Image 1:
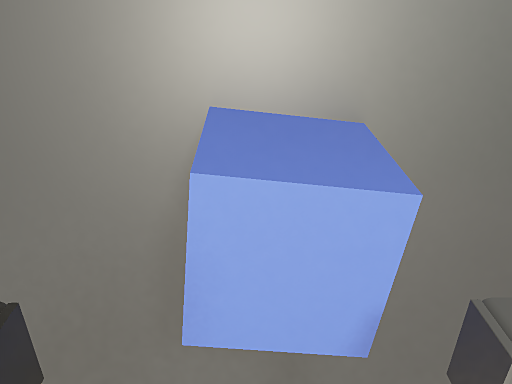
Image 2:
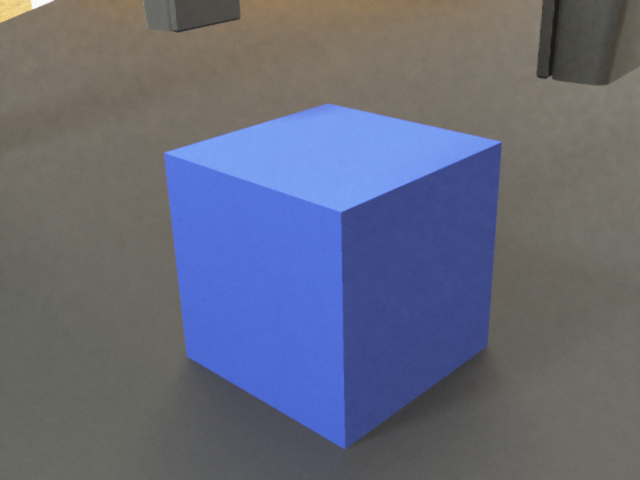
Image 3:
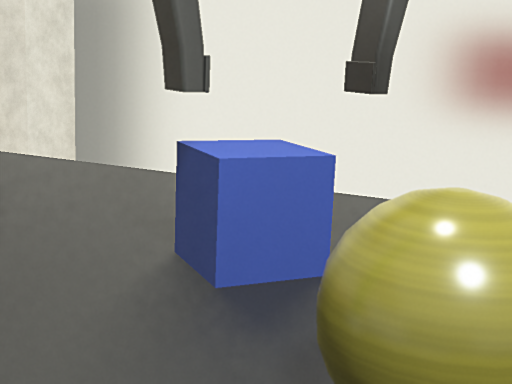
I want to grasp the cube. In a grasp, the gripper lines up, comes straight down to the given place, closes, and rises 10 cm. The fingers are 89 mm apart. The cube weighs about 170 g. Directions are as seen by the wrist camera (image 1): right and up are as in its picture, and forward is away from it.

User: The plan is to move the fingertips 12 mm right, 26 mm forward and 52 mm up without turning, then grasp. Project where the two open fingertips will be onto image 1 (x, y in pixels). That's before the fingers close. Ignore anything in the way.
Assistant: (129, 113) and (453, 114)

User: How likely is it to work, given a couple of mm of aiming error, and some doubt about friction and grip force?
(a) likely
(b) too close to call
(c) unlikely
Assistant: c
